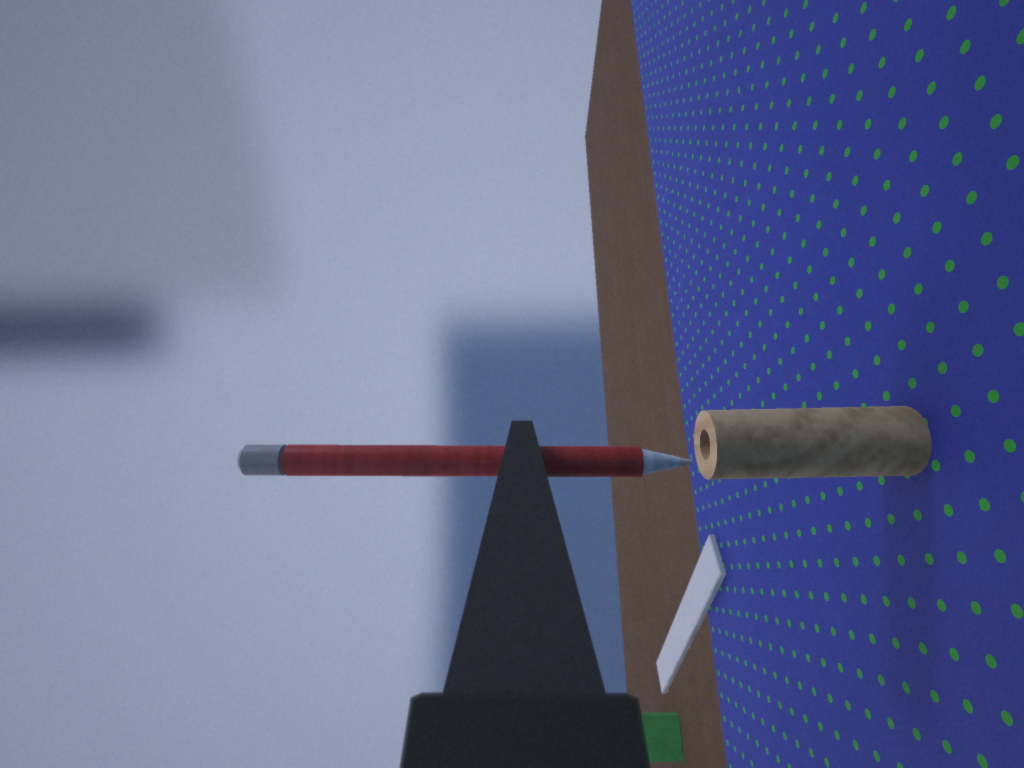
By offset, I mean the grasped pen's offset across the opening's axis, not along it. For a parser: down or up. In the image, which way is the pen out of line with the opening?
down

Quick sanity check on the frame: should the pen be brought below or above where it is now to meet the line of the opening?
Above

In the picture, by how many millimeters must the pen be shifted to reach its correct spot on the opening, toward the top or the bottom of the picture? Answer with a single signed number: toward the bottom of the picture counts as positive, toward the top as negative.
-4 mm

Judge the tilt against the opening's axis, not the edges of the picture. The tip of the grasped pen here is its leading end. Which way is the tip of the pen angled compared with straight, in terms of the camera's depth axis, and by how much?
Away from the camera, 2.5°

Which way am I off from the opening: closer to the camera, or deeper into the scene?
Closer to the camera.
